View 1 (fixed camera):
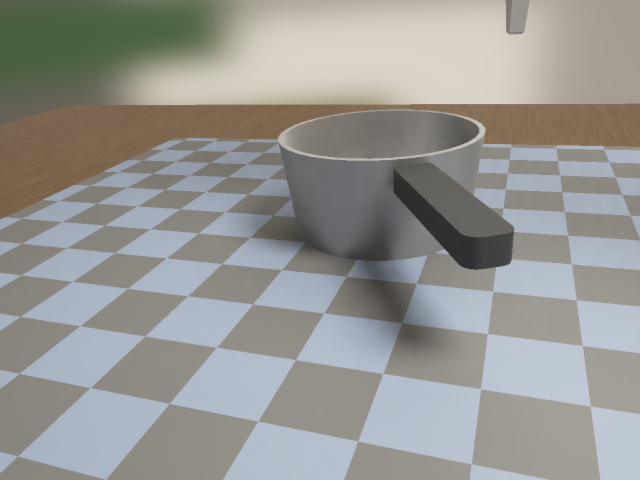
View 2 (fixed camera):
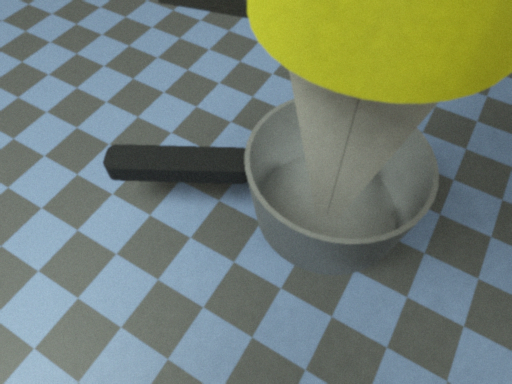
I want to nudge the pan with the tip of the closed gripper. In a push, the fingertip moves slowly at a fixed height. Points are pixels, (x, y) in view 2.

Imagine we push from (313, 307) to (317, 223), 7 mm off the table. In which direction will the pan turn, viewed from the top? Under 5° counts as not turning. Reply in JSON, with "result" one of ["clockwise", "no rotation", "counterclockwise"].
{"result": "no rotation"}
